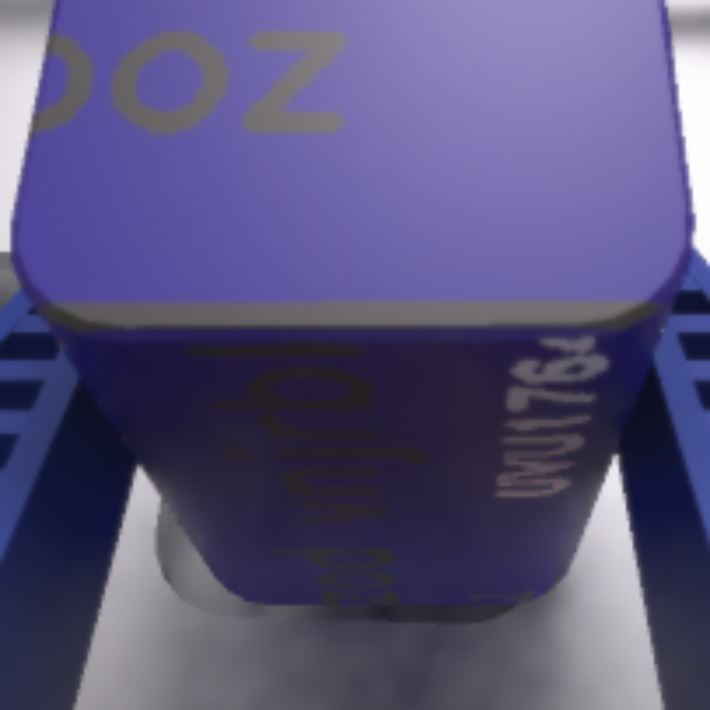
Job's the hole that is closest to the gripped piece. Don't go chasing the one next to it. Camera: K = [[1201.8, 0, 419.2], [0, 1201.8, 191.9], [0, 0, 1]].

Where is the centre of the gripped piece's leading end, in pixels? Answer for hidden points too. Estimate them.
(391, 421)

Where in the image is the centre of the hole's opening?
(356, 426)

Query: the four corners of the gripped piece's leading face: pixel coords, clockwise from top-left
(233, 268), (554, 266), (576, 599), (203, 600)

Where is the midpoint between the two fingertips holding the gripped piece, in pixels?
(384, 219)

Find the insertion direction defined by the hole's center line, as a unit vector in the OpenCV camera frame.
[0.01, 0.51, 0.86]

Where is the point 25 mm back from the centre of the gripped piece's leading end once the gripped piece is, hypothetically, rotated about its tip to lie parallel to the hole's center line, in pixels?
(386, 348)

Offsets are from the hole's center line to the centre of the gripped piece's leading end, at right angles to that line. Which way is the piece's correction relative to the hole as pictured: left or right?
Left

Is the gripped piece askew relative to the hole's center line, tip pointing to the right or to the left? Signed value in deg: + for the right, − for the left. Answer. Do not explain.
0
